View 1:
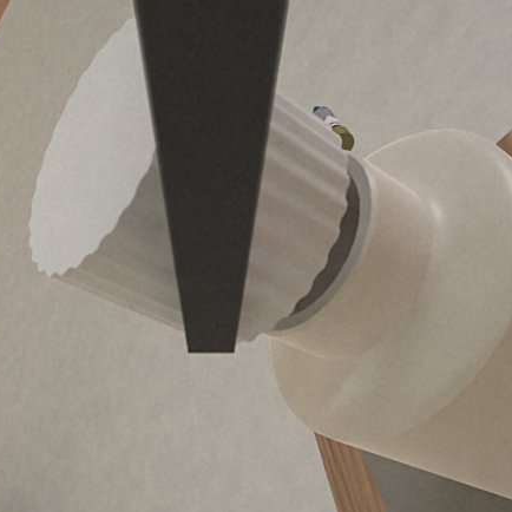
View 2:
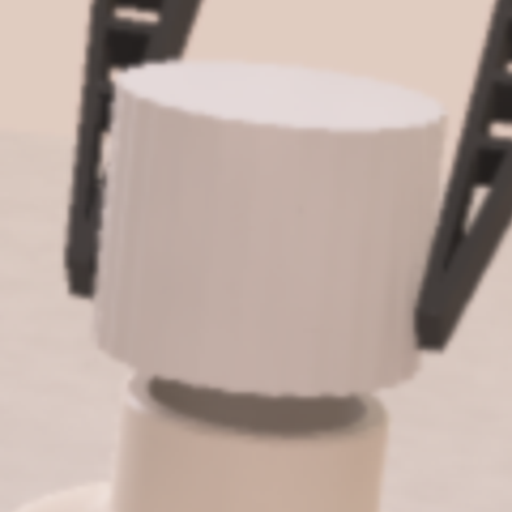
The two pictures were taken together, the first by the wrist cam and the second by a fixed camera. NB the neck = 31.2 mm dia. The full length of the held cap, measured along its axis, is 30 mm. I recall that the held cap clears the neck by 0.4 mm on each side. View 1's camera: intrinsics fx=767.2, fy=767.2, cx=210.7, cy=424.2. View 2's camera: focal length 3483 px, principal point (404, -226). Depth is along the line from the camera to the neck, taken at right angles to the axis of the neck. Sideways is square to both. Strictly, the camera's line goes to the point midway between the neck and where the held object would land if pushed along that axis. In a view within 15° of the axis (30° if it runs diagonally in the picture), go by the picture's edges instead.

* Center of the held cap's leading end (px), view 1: (257, 233)
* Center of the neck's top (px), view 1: (298, 241)
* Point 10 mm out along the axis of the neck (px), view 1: (251, 216)
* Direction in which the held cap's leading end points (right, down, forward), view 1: [0.77, 0.26, 0.58]
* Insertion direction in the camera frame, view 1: [0.78, 0.24, 0.58]
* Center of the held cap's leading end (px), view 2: (255, 349)
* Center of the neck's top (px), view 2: (256, 397)
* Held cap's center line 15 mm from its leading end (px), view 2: (269, 221)
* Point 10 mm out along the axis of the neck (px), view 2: (266, 313)
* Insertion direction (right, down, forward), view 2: [-0.12, 0.99, 0.11]
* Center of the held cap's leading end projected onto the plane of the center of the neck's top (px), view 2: (249, 403)
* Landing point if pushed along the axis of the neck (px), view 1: (286, 248)
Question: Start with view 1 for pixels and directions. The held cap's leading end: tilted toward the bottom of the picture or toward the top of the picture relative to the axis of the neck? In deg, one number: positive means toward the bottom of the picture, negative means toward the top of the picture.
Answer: 1
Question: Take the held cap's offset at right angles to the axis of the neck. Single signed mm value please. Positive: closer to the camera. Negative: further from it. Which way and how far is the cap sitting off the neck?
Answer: -1.9
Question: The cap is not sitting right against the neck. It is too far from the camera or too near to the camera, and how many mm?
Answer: Too far from the camera, by 1.9 mm.
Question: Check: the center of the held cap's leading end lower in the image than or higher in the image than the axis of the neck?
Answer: Lower
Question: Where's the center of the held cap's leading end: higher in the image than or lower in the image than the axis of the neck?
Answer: Lower
